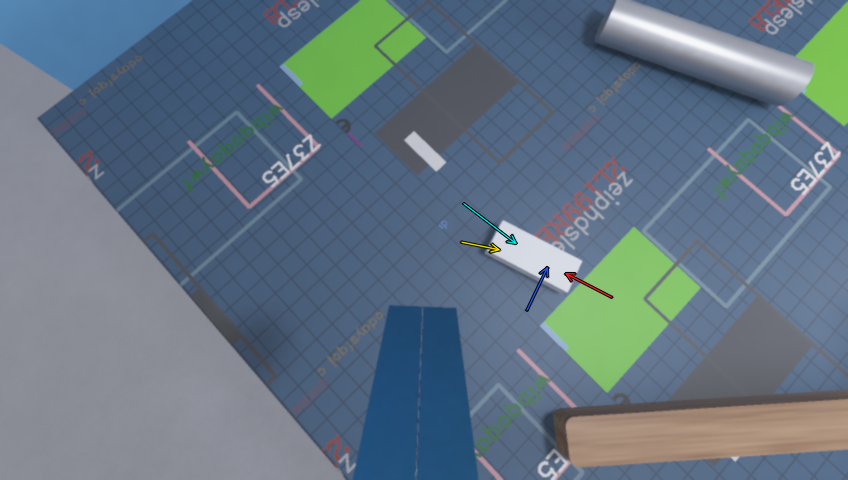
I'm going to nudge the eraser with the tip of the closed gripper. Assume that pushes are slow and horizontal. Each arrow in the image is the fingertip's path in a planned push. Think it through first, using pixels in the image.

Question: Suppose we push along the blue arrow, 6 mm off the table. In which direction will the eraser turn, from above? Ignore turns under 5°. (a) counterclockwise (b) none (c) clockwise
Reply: Center of mass: (532, 257)
Path: (526, 310) to (547, 267)
Looking along the push, its line passes 12 mm right of the center of mass.
Pushing on the right turns it counterclockwise.
Answer: a
